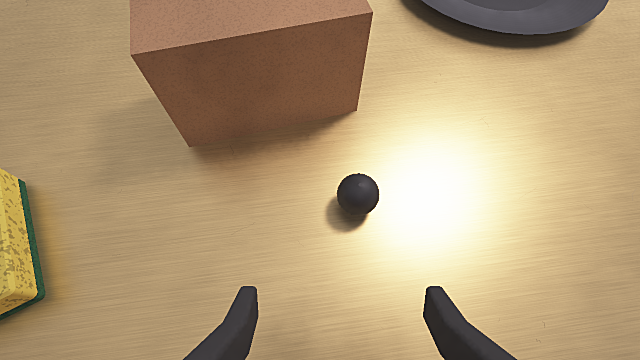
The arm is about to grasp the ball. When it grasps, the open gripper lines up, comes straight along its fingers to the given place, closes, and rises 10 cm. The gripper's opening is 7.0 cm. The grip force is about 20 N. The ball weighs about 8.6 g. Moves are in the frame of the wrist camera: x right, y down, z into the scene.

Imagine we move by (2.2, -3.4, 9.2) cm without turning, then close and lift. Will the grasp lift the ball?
Yes

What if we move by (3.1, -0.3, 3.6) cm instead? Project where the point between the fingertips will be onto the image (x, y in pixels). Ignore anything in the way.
(395, 270)

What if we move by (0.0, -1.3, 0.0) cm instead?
(342, 272)

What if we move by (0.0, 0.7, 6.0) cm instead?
(334, 276)

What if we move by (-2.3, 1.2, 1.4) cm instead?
(288, 316)

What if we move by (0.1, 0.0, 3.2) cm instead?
(339, 279)

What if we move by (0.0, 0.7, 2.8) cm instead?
(337, 294)
